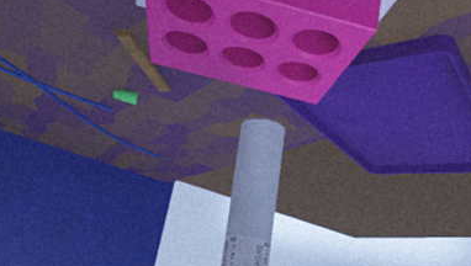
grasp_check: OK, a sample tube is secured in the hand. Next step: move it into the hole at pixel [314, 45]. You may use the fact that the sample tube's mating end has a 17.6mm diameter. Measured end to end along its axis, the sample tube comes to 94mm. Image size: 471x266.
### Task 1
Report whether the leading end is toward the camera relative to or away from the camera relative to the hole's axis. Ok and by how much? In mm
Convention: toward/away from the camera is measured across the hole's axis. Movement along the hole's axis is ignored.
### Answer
0.4 mm toward

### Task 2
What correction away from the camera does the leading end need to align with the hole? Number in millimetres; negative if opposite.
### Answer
0.4

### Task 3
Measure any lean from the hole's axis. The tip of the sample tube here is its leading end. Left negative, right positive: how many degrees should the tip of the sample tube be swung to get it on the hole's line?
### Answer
3°

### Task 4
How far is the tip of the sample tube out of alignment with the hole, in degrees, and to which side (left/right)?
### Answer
3 degrees, left
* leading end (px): [263, 125]
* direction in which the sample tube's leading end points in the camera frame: [0.14, -0.96, 0.24]
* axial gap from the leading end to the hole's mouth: 39.8 mm
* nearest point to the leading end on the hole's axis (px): [299, 132]
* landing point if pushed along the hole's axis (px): [280, 39]
